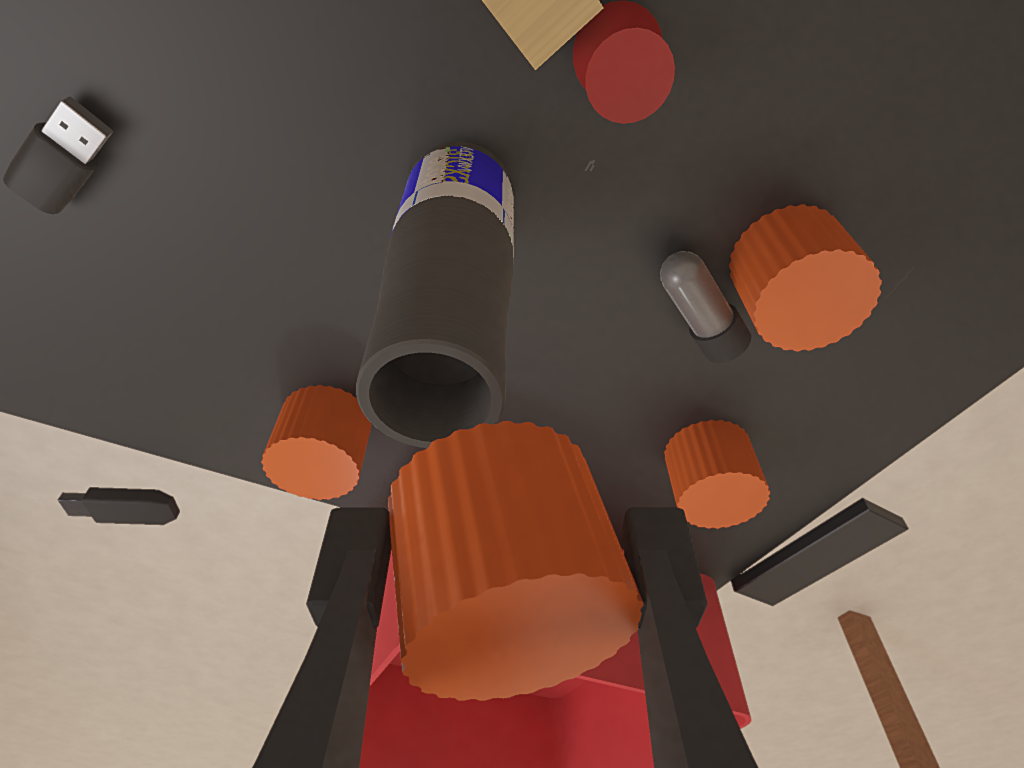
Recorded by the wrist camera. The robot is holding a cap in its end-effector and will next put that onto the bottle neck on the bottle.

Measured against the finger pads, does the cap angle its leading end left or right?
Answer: Left

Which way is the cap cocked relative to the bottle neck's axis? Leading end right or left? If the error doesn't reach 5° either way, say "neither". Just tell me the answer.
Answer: Left

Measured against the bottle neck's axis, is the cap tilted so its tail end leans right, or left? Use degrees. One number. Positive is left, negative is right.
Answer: -12

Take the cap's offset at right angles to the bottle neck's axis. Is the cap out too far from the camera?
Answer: Yes

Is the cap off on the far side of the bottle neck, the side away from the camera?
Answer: Yes
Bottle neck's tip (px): (430, 400)
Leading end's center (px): (490, 493)
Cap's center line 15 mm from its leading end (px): (508, 568)
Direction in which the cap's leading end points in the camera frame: [-0.21, -0.65, 0.73]
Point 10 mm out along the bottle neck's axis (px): (425, 438)
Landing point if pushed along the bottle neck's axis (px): (492, 420)
